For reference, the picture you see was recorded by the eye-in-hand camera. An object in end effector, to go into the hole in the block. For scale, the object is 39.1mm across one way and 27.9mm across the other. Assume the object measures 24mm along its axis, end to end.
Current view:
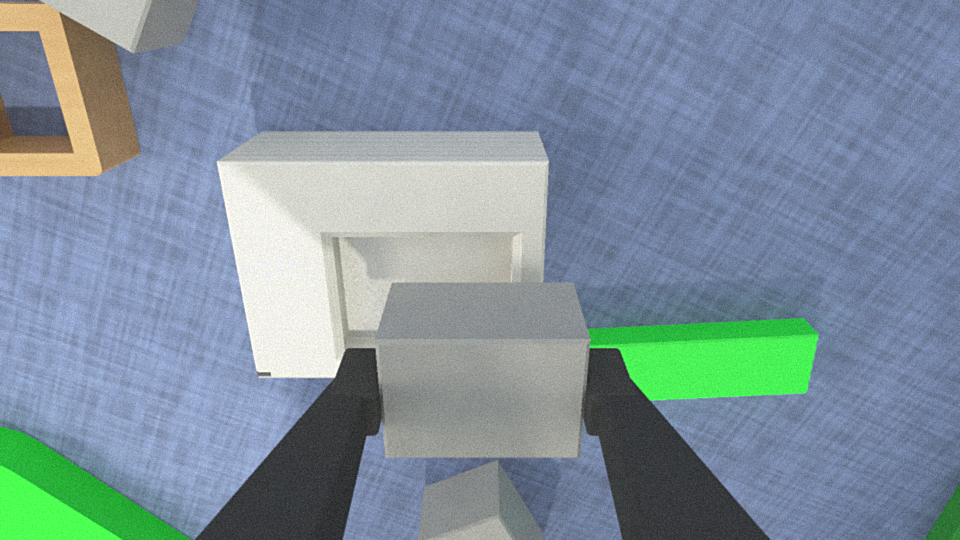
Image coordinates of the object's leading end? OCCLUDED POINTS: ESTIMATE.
x=482, y=336
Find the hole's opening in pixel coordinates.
x=424, y=299
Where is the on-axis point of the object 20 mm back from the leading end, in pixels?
x=482, y=390
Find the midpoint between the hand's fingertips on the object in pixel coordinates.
x=482, y=366
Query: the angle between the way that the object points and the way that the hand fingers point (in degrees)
0°
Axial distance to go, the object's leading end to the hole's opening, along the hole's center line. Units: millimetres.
10 mm
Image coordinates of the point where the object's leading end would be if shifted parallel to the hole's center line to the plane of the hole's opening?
x=482, y=315
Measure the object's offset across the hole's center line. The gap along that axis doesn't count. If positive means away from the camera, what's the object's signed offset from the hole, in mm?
+3 mm
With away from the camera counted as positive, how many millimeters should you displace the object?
-3 mm
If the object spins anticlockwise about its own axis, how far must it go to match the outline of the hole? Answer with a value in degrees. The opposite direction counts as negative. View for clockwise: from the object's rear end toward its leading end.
0
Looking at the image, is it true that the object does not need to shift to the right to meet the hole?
Yes
